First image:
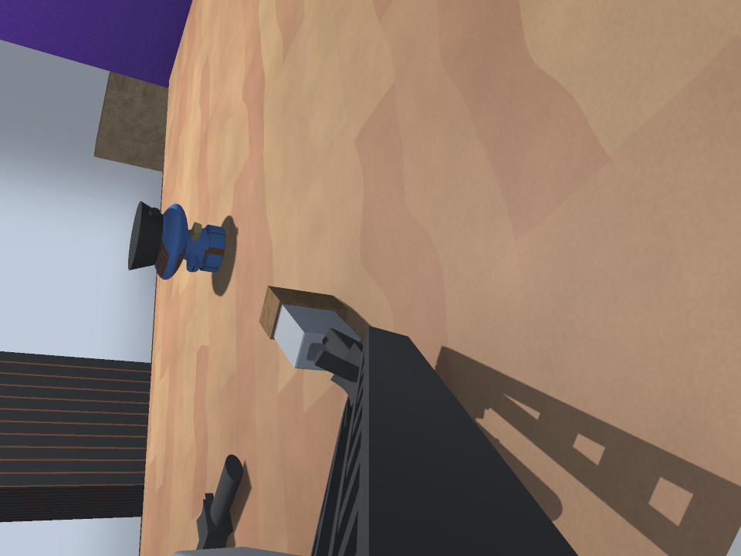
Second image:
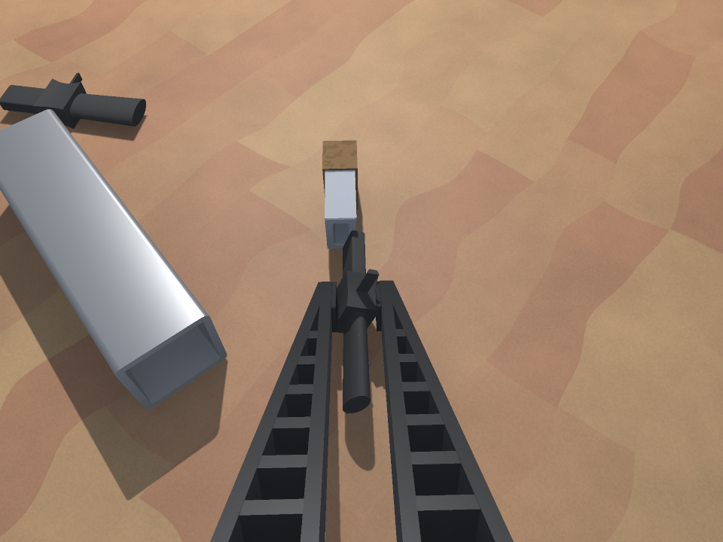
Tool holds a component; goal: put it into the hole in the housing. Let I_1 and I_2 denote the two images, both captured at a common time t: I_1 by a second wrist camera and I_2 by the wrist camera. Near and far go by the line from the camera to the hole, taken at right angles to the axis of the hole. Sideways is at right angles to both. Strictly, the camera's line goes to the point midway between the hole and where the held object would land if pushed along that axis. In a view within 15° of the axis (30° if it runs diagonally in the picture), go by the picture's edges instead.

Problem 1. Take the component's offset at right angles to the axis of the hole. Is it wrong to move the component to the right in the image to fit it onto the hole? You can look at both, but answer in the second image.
Yes

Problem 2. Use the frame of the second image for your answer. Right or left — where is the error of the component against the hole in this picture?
Right

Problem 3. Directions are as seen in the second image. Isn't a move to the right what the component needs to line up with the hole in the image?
No

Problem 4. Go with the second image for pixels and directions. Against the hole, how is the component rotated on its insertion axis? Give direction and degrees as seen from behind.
Clockwise 18°

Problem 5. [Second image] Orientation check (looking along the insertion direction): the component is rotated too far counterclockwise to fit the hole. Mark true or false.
False

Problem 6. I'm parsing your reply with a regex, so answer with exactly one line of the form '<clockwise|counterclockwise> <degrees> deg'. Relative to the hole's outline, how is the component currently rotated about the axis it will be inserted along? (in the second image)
clockwise 18 deg

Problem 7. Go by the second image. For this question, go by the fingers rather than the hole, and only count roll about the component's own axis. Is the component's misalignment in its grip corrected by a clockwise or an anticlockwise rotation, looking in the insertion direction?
Anticlockwise

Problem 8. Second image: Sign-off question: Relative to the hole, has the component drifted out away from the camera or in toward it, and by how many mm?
Out away from the camera, 2.4 mm

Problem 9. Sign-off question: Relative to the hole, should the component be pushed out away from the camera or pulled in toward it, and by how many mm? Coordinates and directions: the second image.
In toward the camera, 2.4 mm

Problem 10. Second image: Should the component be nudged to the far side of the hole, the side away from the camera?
No
